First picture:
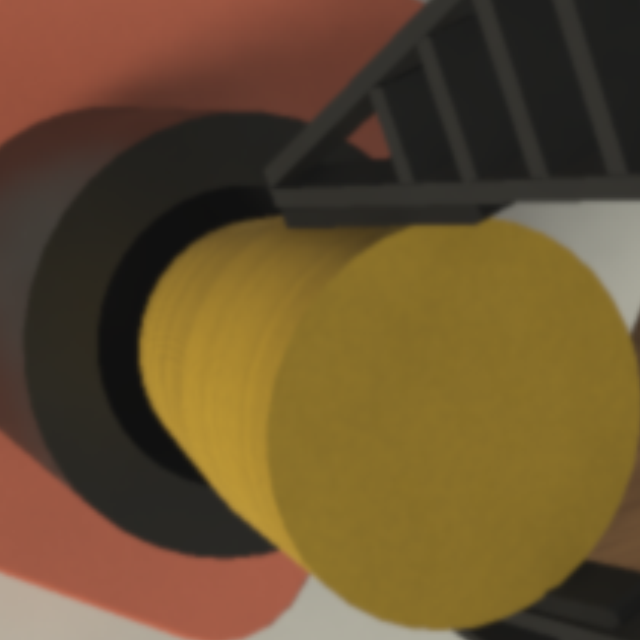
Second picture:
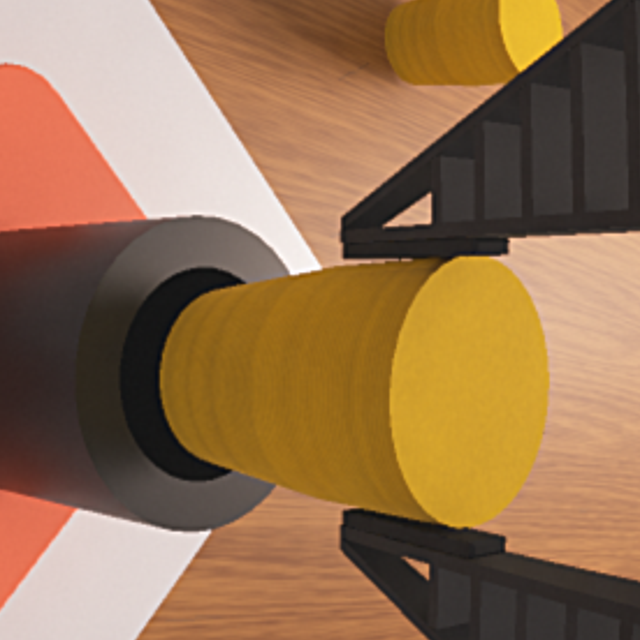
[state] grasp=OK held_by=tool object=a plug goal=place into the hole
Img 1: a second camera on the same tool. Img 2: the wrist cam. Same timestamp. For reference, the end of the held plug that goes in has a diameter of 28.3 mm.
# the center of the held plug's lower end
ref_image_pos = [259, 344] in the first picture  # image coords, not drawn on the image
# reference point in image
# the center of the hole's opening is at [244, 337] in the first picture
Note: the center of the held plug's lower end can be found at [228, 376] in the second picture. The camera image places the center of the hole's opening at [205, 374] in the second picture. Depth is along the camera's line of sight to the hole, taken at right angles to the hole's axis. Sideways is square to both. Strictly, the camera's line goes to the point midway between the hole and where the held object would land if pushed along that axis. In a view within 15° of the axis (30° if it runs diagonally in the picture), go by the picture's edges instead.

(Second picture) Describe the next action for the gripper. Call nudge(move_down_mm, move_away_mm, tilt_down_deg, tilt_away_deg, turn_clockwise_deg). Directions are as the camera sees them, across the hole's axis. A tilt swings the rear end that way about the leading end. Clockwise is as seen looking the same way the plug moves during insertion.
nudge(0.0, -0.1, 0, 0, 0)
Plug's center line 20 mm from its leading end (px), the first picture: [348, 380]
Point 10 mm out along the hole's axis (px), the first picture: [283, 352]
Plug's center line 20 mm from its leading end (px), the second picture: [341, 383]
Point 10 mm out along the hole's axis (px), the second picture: [257, 378]
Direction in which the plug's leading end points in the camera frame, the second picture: [-0.70, 0.00, 0.71]
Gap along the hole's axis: 4 mm
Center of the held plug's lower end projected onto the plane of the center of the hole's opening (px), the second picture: [206, 374]
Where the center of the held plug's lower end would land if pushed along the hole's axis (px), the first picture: [243, 338]
